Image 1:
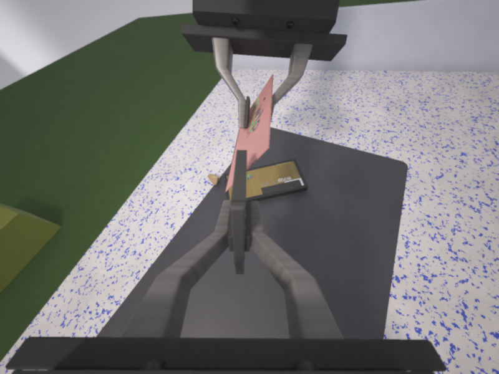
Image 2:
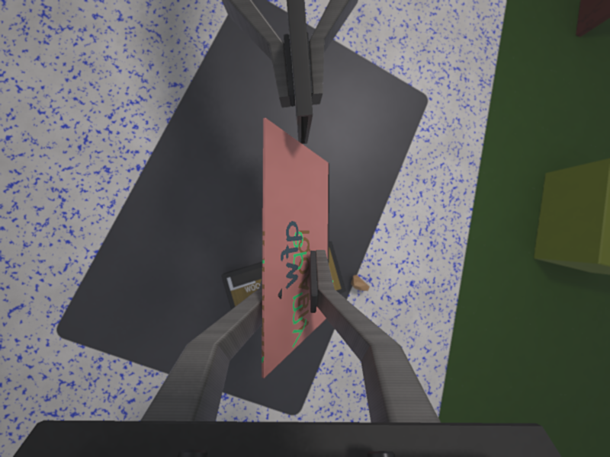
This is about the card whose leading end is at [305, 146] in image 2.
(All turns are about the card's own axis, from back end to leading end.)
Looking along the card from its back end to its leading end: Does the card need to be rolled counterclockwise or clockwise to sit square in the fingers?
clockwise

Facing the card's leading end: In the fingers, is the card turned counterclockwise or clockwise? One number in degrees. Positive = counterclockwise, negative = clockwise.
-29.7

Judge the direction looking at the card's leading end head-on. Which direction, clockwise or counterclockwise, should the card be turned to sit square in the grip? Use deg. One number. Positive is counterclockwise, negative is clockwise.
29.7
